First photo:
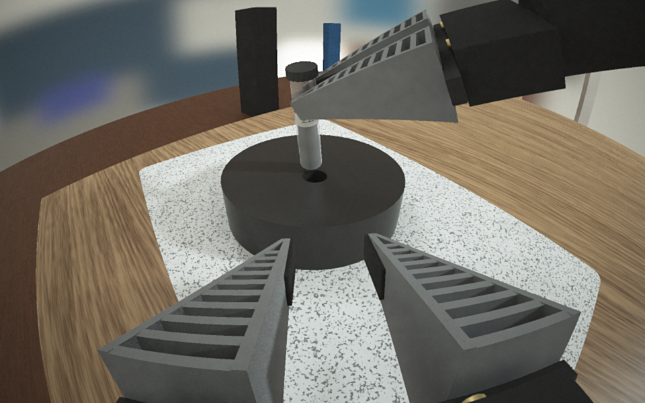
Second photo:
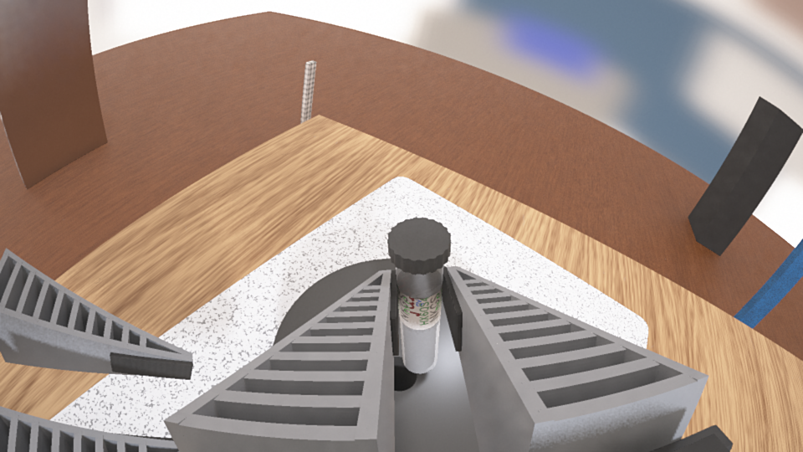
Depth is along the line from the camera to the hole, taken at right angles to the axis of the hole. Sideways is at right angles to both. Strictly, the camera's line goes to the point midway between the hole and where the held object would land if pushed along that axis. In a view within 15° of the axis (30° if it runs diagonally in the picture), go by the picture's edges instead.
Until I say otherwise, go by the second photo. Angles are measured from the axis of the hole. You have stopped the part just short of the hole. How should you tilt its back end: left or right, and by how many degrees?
Right, 13°
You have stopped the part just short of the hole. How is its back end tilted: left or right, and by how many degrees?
Left, 13°
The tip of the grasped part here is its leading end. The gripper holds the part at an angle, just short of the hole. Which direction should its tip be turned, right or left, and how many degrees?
Left, 13 degrees
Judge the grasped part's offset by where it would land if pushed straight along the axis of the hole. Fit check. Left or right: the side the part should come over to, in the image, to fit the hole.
Left
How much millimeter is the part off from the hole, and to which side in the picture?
5.7 mm to the right
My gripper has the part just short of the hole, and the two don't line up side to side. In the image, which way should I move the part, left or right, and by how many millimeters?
Left, 5.7 mm
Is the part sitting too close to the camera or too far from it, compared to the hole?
Too far
